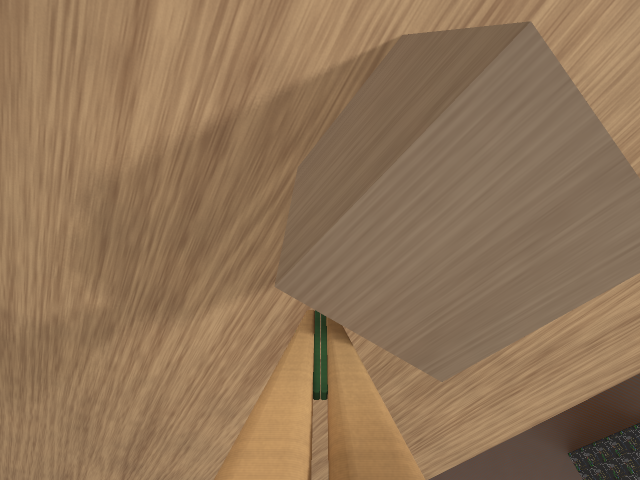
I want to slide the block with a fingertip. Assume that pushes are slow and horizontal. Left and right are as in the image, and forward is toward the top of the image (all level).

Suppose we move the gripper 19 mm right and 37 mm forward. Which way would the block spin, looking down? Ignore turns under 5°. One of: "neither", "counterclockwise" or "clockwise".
clockwise

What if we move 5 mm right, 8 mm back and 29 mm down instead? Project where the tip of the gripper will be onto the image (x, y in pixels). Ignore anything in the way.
(330, 279)

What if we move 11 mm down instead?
(320, 294)

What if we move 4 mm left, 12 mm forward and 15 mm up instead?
(306, 323)

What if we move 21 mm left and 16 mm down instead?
(273, 285)

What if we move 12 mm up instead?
(319, 338)

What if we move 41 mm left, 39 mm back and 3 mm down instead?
(231, 367)

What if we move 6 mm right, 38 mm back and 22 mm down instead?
(332, 334)

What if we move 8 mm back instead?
(320, 328)
